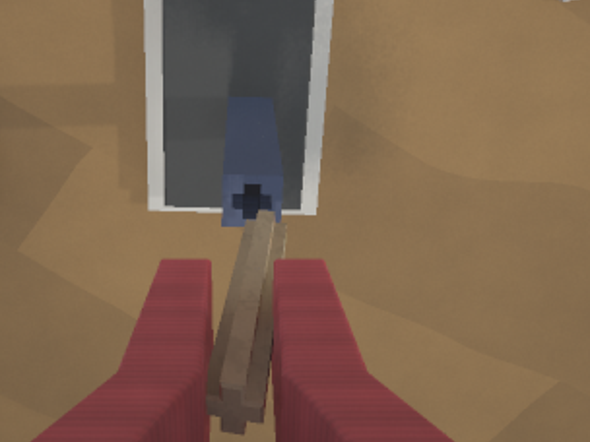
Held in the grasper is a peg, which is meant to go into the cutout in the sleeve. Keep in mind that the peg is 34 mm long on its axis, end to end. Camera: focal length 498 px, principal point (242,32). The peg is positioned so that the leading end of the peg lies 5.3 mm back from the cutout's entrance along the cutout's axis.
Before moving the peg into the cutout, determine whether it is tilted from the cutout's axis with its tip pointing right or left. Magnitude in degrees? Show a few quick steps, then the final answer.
Tip at (266,227)
30 mm back along its center line: (238,376)
If it were straight, that would be at (277,382)
The difference has a component of 39.2 px left
At about 8.06 px/mm, that's 39.2 / 8.06 = 4.9 mm
Its rear end leans asin(4.9 / 30) = 9° that way, so its tip points right
Final answer: right, 9 degrees
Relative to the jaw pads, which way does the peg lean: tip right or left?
right
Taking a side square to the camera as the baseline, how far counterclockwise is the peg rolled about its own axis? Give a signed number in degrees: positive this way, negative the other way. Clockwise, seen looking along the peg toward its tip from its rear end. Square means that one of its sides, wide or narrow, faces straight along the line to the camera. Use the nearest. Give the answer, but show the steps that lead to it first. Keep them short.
Across its tip, its midline runs from (246,225) to (286,229)
Square to the camera, that would run from (246,222) to (286,231)
So it's rolled about 8° counterclockwise
Final answer: +8
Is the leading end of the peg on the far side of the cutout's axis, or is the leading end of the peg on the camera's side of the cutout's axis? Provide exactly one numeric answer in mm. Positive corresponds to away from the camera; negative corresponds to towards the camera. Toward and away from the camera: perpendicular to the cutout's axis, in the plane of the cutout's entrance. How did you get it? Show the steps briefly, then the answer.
Tip at (266,227), cutout at (252,201)
Gap along the axis ≈ 5.3 mm
Pushed straight in, it lands at (265,209)
Its miss has a component of 8.4 px away from the camera
Scale that way ≈ 4.54 px/mm
Offset = 8.4 / 4.54 = 1.9 mm
Final answer: +1.9
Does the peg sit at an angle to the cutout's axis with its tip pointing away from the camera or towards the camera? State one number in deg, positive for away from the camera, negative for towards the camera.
+1
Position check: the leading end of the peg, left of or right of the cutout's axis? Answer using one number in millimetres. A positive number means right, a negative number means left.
+2.5
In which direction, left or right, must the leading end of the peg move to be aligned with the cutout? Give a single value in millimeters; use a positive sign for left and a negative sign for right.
+2.5
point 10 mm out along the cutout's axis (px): (253,236)
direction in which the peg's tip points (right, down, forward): [0.16, -0.25, 0.96]
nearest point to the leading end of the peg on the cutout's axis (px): (252,219)
